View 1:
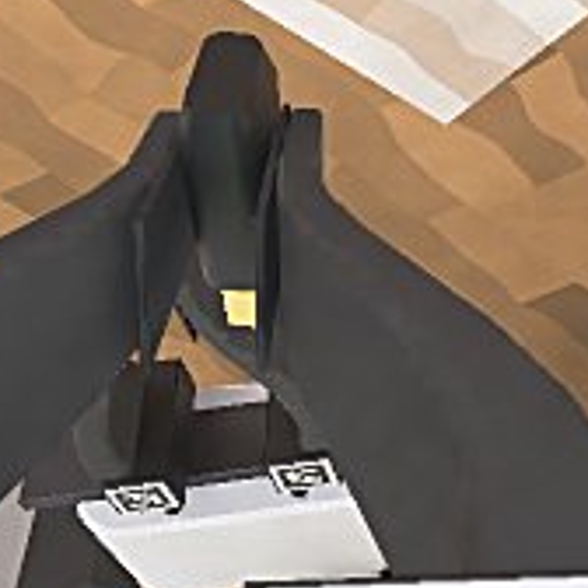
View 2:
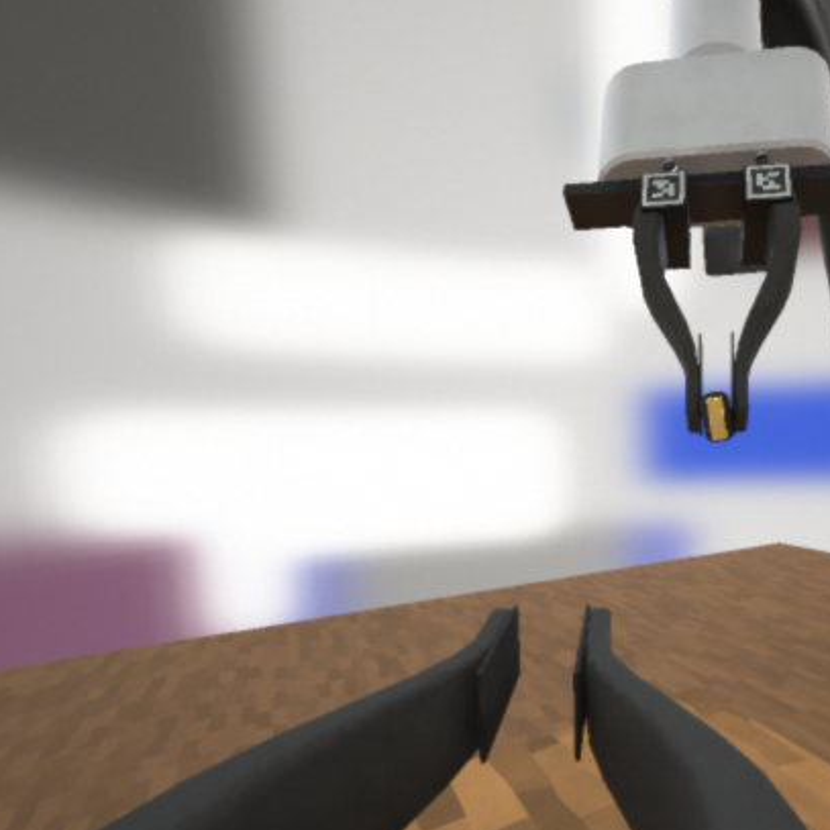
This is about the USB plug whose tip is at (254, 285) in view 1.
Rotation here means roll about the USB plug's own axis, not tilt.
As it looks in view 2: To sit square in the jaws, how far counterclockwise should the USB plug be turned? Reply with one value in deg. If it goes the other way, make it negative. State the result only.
-8
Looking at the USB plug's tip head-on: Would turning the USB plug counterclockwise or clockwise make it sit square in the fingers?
Clockwise
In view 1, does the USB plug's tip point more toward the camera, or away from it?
Away
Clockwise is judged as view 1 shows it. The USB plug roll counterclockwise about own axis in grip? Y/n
No
